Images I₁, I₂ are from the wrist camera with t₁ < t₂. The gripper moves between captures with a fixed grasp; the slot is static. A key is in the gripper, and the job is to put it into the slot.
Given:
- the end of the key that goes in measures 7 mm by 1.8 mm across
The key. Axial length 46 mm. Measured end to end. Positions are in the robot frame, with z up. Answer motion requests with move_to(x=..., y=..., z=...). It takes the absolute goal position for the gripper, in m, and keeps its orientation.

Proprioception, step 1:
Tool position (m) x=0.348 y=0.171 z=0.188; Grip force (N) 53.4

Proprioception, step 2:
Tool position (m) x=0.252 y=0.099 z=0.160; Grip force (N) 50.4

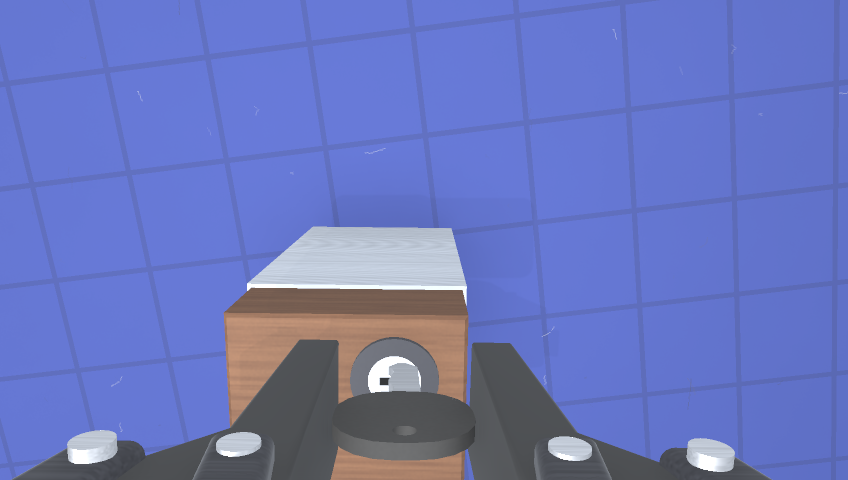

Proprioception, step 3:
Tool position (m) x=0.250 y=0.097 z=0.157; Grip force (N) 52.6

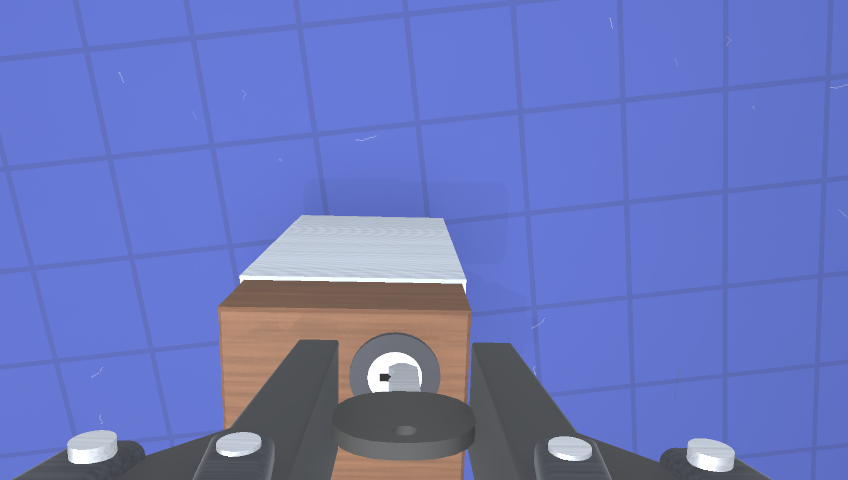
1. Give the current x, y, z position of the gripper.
x=0.250 y=0.097 z=0.157

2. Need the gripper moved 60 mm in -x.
move_to(x=0.190, y=0.097, z=0.157)
